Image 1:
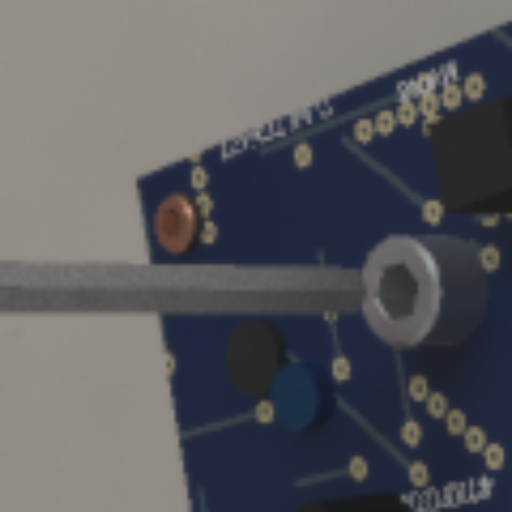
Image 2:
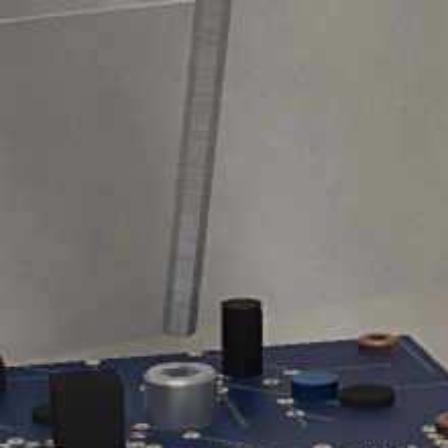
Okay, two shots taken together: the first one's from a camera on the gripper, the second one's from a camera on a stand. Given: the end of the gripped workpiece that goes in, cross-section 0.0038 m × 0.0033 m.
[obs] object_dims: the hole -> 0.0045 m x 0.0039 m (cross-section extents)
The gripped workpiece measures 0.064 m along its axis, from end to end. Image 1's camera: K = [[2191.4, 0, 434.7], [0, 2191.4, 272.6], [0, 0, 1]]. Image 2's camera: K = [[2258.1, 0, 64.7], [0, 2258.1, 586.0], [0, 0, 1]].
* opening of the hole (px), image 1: (396, 291)
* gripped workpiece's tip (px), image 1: (353, 291)
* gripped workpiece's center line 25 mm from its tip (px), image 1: (50, 287)
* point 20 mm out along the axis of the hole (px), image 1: (190, 298)
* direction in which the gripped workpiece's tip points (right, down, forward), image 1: [0.77, 0.01, 0.64]
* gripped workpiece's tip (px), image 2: (178, 332)
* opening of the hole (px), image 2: (180, 371)
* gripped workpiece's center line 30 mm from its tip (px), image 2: (207, 62)
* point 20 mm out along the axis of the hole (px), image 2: (175, 194)
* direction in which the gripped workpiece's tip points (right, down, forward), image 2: [-0.08, 0.91, 0.41]
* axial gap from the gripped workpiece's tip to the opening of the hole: 4.5 mm
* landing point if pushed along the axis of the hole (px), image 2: (179, 371)
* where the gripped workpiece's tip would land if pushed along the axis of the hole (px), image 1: (397, 289)

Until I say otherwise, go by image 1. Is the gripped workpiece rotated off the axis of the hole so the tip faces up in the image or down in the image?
down

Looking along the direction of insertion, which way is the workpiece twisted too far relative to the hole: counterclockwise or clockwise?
clockwise

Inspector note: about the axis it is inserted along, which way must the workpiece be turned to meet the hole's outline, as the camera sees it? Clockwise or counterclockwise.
counterclockwise

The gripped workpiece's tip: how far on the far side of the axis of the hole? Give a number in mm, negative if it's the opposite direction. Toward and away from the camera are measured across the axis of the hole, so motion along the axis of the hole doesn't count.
-0.1

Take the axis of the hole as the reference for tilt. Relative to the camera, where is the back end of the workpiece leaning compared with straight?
Away from the camera
